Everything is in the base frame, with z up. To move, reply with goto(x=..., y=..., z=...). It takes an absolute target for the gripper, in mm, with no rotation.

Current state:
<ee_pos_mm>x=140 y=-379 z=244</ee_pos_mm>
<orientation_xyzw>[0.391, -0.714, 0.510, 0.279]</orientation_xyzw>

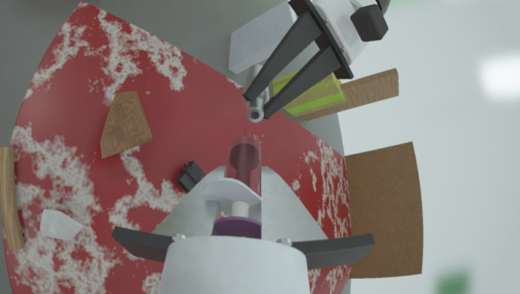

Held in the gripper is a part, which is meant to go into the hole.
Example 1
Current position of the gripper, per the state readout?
x=140 y=-379 z=244
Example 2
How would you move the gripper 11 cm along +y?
goto(x=140, y=-269, z=244)
